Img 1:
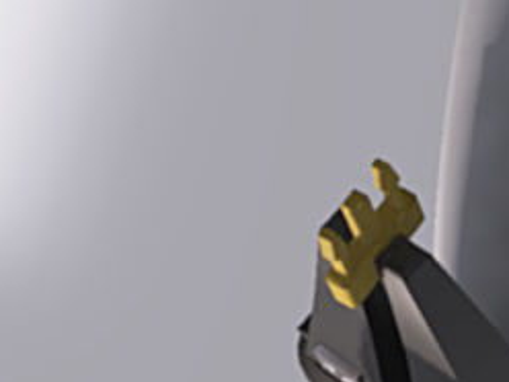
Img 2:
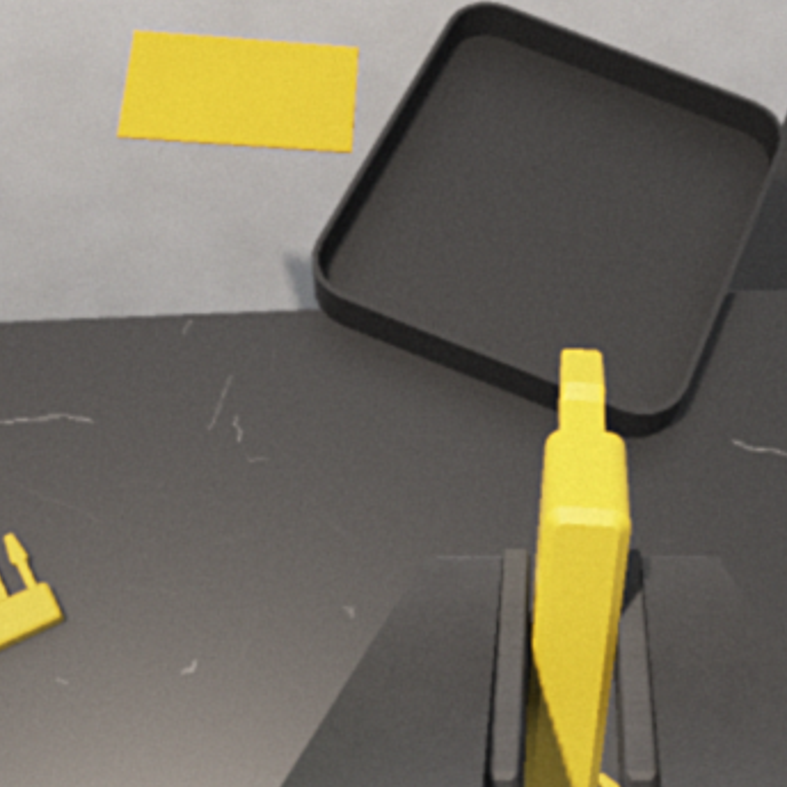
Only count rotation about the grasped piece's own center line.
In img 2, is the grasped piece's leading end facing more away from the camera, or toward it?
Away
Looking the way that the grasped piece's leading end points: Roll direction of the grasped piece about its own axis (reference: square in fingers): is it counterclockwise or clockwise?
Clockwise
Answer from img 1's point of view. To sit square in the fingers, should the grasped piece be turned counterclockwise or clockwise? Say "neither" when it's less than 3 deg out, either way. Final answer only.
Clockwise
